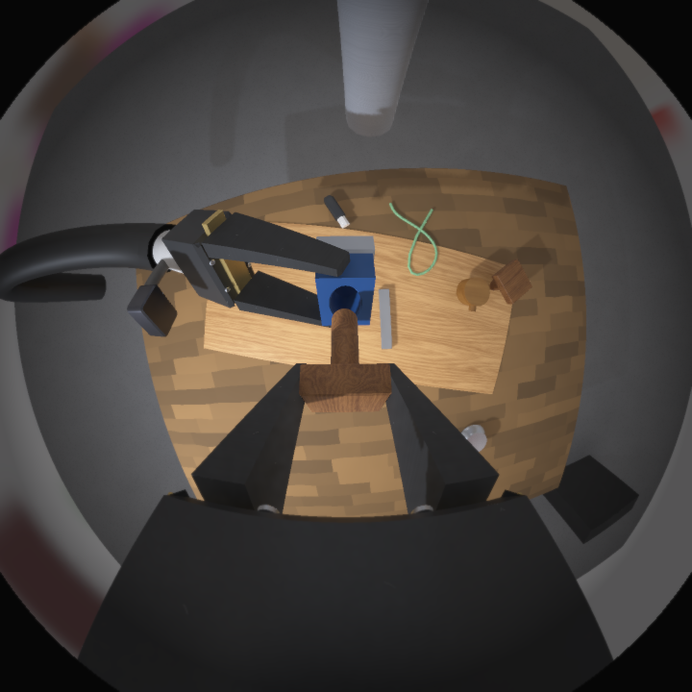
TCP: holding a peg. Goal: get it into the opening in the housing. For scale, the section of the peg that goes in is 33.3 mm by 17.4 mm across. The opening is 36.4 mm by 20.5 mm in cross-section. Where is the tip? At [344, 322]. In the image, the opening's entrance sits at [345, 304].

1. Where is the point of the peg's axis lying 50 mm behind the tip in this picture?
[345, 396]

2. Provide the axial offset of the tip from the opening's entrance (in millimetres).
12 mm

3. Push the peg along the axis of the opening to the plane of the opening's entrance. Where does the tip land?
[344, 308]

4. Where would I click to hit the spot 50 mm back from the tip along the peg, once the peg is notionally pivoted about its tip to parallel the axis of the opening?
[345, 395]

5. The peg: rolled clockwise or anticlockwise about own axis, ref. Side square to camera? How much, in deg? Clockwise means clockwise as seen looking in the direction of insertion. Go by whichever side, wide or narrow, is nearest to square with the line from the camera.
0°

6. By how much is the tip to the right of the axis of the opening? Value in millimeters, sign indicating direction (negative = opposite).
-1

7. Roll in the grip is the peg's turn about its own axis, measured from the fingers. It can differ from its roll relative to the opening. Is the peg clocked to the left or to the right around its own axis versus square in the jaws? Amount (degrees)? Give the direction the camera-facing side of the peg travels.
0°

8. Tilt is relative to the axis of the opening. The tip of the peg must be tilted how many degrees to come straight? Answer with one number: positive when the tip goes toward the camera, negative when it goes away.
-3°

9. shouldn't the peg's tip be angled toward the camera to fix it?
no

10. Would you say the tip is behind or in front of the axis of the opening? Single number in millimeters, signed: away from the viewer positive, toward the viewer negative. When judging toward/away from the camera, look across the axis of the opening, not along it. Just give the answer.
4
